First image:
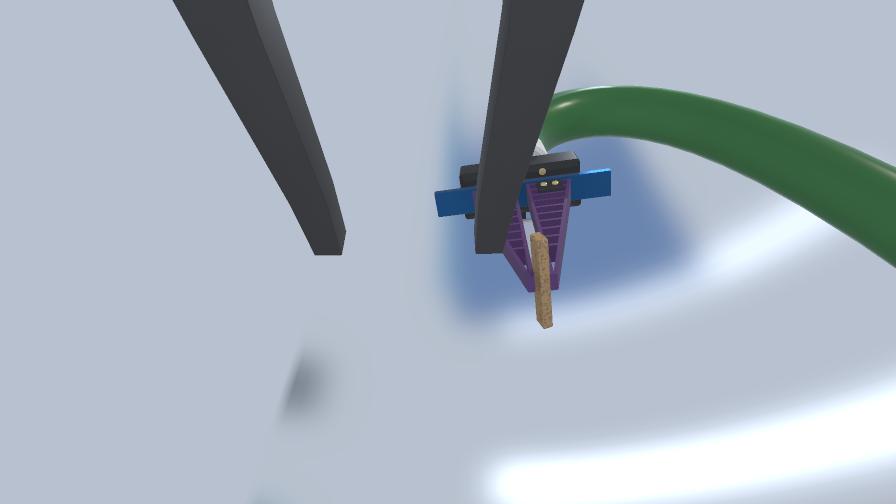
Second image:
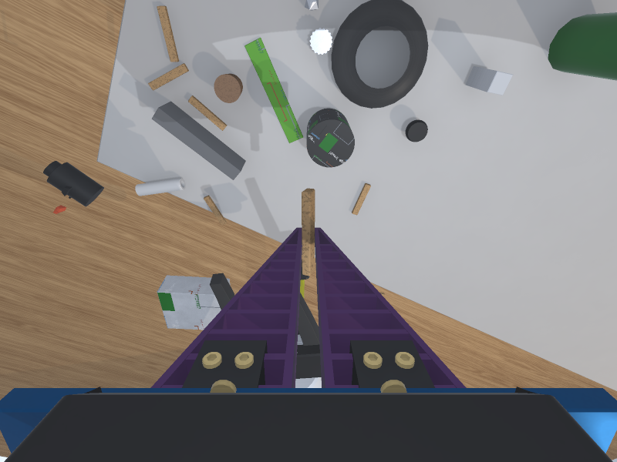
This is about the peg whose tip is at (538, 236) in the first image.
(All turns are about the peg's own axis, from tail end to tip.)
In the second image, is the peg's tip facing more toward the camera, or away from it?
Away
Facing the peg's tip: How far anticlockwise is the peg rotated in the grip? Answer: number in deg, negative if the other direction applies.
20
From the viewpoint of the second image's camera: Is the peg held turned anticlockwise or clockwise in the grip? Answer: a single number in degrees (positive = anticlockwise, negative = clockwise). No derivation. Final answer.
-20
